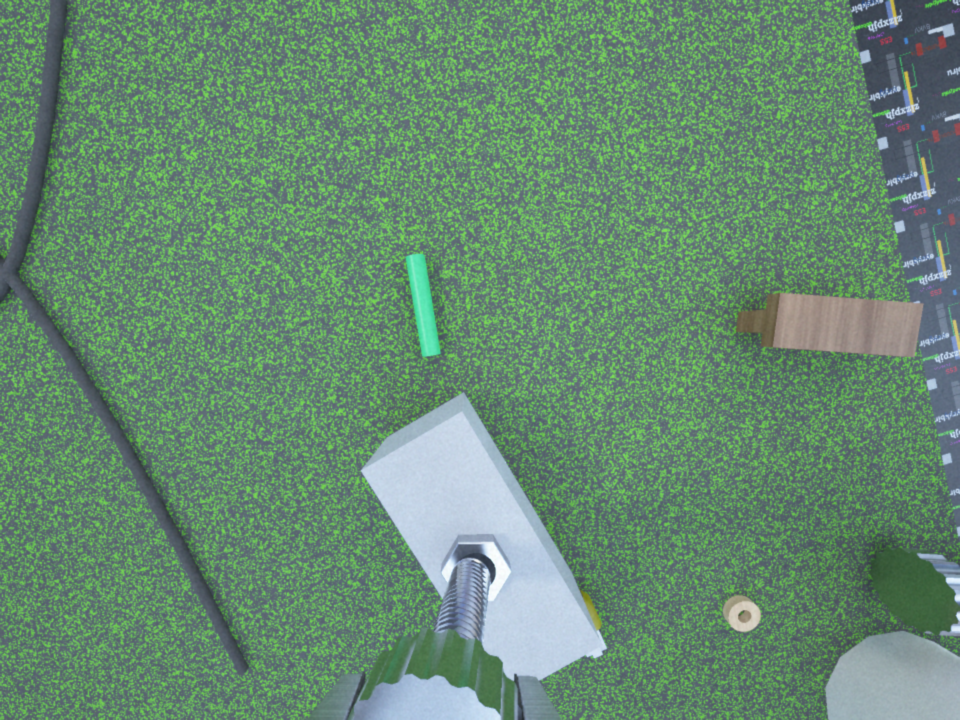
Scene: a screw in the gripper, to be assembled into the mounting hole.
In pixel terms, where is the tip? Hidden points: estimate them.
[470, 577]
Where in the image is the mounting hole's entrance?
[476, 572]
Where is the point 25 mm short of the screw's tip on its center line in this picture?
[461, 621]
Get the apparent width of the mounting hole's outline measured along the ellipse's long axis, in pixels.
41
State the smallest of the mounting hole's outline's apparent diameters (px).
38
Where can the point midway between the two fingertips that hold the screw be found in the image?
[439, 684]
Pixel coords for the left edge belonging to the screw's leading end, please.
[452, 576]
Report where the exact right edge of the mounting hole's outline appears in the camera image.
[496, 571]
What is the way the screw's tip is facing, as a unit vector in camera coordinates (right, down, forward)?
[0.11, 0.02, 0.99]
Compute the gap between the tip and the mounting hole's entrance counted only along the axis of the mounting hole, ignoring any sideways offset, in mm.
5.2
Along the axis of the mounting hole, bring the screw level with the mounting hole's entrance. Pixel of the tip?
[470, 568]
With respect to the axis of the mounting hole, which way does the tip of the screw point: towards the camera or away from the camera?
away
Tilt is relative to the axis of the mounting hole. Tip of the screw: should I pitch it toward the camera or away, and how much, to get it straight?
Toward, 6°
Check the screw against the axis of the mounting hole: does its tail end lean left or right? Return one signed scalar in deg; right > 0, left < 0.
-7
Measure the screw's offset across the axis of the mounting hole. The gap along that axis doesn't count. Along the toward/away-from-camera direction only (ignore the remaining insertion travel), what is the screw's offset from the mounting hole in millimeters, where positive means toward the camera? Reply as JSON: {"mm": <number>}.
{"mm": 1.6}
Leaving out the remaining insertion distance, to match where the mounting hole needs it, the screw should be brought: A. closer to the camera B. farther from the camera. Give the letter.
B
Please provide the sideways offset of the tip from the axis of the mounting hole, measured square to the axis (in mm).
2.7
